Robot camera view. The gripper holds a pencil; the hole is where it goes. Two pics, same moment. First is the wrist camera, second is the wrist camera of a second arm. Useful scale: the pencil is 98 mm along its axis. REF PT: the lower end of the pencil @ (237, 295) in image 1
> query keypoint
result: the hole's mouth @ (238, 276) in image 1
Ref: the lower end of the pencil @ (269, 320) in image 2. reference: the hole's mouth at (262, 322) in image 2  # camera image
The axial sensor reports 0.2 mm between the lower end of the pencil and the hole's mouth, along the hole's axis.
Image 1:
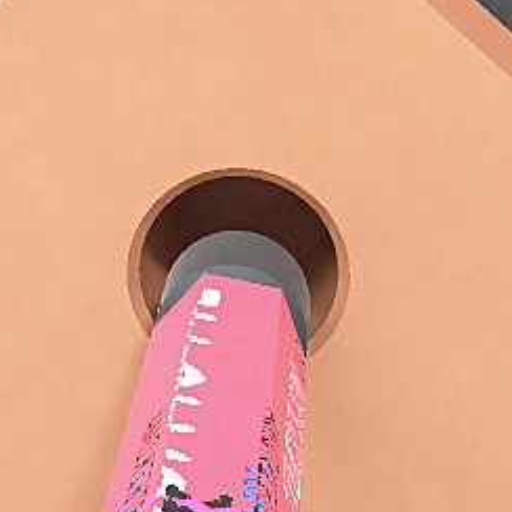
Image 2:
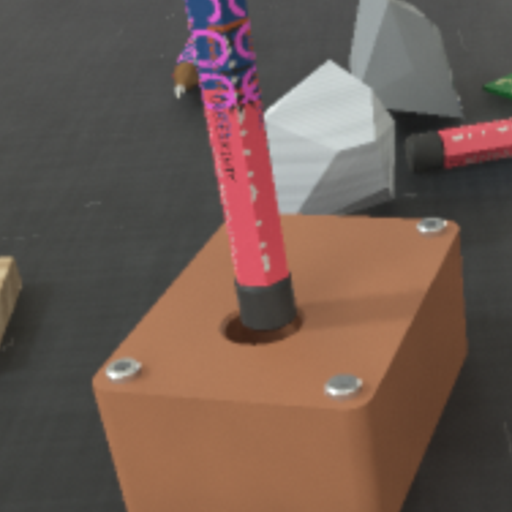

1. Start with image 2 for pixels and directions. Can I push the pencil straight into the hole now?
Yes. It's lined up and straight, so push it straight in.
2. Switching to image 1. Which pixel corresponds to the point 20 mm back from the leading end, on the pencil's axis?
(220, 403)
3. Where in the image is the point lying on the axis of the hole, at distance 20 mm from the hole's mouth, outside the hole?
(222, 380)
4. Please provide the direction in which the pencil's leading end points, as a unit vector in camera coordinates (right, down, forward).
[0.03, -0.18, 0.98]
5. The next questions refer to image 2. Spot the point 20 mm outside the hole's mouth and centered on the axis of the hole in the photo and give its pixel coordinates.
(245, 225)
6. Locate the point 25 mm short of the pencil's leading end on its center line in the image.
(248, 197)
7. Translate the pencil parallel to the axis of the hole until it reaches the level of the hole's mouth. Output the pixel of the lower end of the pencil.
(270, 320)
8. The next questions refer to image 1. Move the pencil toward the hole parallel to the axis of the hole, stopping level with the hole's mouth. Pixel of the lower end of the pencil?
(237, 295)
